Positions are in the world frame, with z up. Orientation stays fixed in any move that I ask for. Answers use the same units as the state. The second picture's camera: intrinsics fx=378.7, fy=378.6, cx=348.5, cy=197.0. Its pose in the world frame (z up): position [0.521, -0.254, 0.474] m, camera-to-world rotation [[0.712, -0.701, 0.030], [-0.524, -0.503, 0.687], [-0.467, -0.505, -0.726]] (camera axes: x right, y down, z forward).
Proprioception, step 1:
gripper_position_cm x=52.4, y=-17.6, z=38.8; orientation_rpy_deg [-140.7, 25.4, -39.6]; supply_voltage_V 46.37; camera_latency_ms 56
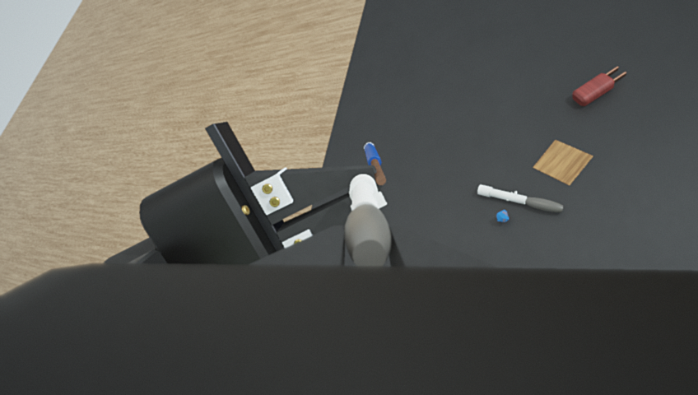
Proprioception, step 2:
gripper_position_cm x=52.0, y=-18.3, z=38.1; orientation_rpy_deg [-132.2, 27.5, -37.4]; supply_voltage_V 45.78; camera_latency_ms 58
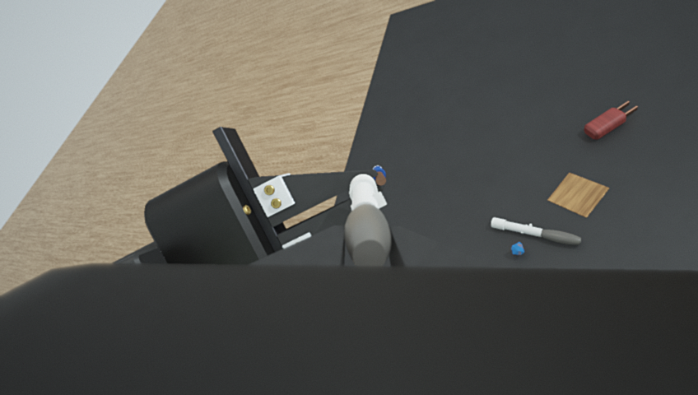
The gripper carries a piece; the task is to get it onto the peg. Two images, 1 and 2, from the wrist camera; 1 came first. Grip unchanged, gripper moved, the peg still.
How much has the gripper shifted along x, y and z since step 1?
x=-0.4, y=-0.7, z=-0.7
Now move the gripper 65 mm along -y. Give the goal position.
x=52.0, y=-24.8, z=38.1
